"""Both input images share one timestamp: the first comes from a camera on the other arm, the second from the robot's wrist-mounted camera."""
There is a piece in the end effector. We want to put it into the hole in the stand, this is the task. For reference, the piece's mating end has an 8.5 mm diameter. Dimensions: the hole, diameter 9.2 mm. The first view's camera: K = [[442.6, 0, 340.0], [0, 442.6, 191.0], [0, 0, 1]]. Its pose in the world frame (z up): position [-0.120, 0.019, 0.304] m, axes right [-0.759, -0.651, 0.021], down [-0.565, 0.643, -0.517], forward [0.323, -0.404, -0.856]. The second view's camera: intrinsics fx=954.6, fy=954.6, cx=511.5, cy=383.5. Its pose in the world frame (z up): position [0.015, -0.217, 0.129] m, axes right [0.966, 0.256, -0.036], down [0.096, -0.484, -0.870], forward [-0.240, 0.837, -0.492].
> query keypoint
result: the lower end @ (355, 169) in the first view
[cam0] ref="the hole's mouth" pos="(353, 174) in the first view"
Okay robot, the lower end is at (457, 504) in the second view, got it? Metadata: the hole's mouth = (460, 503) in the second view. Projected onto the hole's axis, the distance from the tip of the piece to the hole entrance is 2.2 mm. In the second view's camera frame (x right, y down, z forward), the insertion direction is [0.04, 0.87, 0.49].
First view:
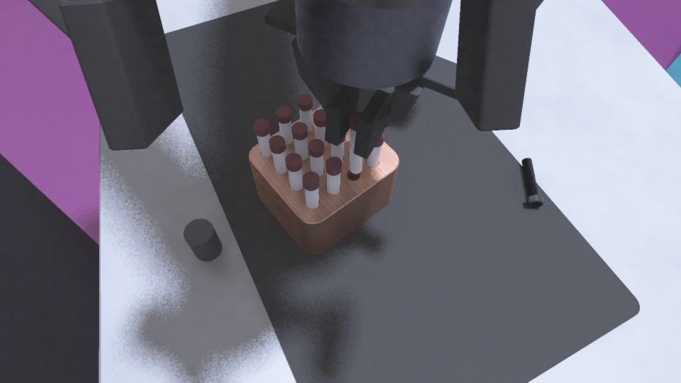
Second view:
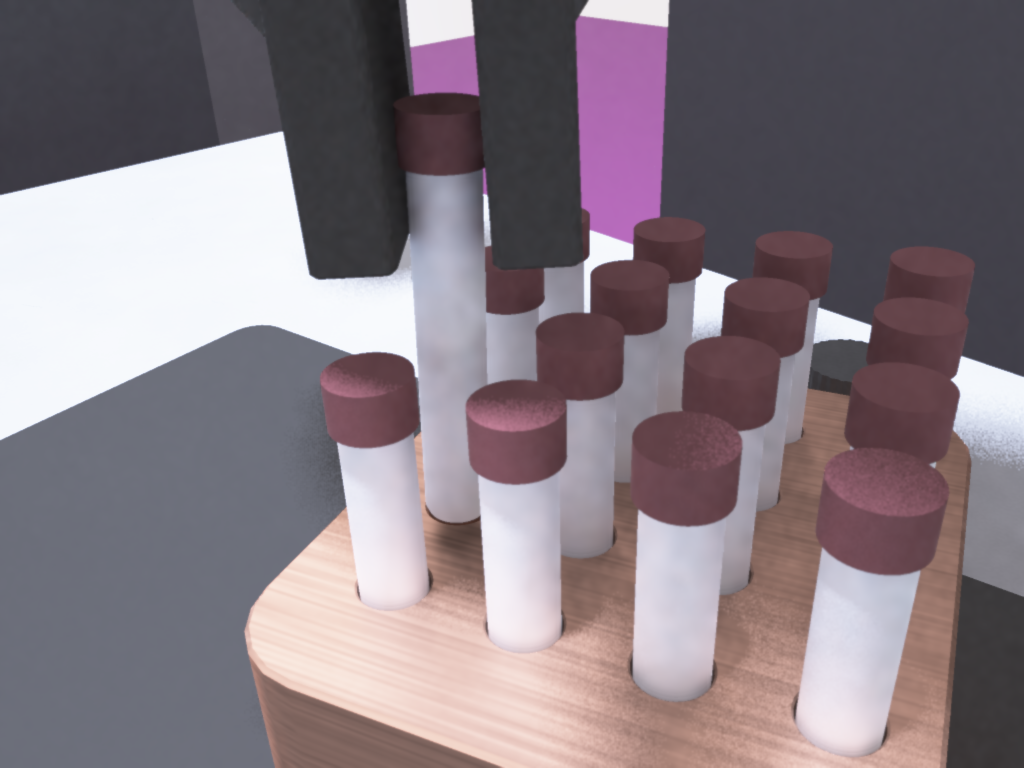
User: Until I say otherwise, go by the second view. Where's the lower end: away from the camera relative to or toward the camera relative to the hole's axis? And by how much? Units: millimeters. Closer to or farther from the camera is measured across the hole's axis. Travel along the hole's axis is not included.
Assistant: toward, 3 mm
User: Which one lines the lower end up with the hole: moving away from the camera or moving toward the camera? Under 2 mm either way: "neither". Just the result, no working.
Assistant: away
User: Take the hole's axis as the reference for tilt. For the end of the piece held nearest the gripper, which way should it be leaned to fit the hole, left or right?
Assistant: left
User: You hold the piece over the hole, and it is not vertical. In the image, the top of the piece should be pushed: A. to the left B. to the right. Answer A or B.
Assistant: A
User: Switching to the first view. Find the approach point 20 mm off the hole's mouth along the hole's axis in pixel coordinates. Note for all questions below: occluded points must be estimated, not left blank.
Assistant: (354, 157)
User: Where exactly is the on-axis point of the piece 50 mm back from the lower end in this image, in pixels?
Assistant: (357, 120)
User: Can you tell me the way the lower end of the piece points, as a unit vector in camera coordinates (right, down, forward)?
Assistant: [0.01, 0.53, 0.85]
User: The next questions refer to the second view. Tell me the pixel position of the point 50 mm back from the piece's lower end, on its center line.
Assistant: (442, 129)
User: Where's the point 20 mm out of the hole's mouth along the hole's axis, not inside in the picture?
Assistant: (450, 376)
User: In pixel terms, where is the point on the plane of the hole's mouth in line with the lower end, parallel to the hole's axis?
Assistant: (458, 518)
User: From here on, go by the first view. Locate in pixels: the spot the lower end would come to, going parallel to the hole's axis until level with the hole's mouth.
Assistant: (355, 171)
